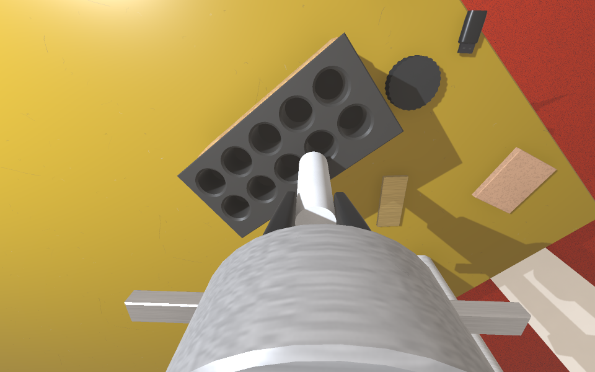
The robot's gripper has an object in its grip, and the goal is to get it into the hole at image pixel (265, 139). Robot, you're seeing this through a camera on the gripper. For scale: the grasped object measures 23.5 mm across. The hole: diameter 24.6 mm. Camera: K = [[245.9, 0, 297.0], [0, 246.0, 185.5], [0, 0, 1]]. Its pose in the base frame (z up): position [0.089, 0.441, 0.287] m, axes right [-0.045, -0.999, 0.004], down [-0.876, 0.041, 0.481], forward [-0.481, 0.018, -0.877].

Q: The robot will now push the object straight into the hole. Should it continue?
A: No. Swing the object's tail end 6° nearer to the camera, pivoting on its tip. Move the object 0.0424 m to the left and 0.0103 m nearer to the camera. Then push it straight in.
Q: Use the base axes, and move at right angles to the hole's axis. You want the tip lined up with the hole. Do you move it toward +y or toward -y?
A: +y
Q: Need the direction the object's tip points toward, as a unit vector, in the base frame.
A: [0.05, -0.04, -1.00]
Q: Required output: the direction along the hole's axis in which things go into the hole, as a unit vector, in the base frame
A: [-0.06, -0.04, -1.00]
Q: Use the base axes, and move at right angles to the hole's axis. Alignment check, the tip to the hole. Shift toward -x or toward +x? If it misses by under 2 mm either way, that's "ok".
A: +x
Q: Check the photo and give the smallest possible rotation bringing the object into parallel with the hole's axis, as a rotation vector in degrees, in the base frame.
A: [0, 6, 0]
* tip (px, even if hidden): [313, 164]
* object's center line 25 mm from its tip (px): [313, 179]
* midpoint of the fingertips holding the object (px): [314, 202]
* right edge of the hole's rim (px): [280, 143]
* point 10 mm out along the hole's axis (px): [263, 142]
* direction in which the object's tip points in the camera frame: [0.04, -0.52, 0.85]
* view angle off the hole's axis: 18°
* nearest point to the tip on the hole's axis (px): [265, 140]
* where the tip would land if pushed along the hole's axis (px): [313, 163]
